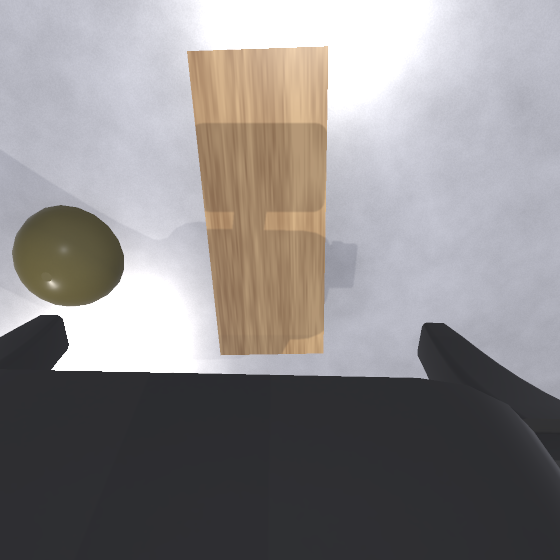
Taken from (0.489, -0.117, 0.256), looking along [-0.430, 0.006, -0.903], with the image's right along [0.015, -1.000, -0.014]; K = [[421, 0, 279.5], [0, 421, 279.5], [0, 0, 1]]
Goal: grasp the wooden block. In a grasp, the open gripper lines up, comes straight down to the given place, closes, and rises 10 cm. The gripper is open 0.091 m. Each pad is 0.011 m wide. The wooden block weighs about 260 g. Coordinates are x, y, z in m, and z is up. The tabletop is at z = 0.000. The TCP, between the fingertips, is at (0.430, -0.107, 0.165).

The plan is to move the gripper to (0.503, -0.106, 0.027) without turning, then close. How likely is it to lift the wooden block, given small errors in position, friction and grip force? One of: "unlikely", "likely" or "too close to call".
too close to call

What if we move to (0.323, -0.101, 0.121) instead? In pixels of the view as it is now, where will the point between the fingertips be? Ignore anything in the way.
(244, 479)

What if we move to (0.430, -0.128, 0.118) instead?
(315, 264)

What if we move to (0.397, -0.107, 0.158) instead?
(247, 413)

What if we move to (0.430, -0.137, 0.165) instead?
(359, 337)
